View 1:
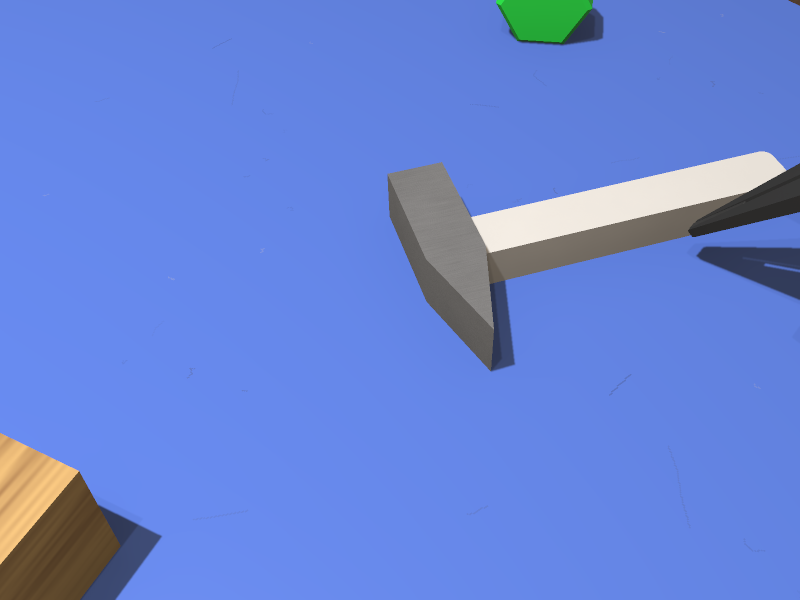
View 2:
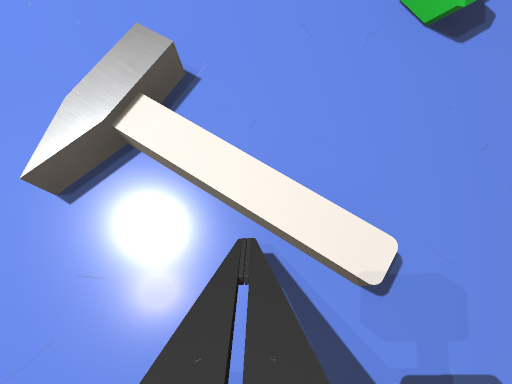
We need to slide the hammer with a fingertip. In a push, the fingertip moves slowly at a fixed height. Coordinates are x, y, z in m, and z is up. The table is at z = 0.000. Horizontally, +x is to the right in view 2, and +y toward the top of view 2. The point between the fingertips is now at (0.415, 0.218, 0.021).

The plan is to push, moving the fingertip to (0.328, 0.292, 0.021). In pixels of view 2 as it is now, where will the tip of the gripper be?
(110, 124)

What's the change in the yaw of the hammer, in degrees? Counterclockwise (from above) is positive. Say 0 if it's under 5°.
0
